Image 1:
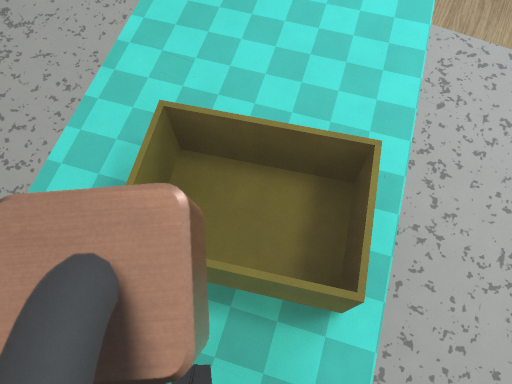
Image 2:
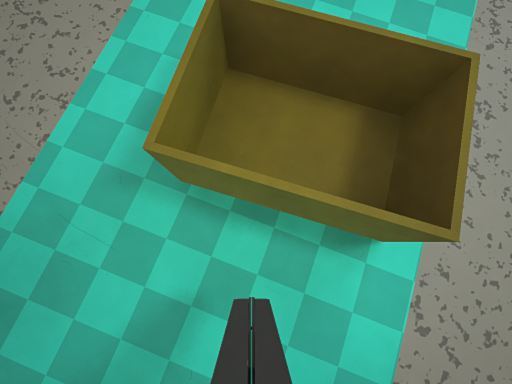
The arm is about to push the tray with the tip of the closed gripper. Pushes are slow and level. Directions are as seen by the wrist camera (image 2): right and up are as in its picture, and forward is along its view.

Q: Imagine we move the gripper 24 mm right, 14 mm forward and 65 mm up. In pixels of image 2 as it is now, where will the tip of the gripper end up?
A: (301, 157)

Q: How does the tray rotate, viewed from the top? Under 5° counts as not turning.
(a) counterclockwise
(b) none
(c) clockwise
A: b
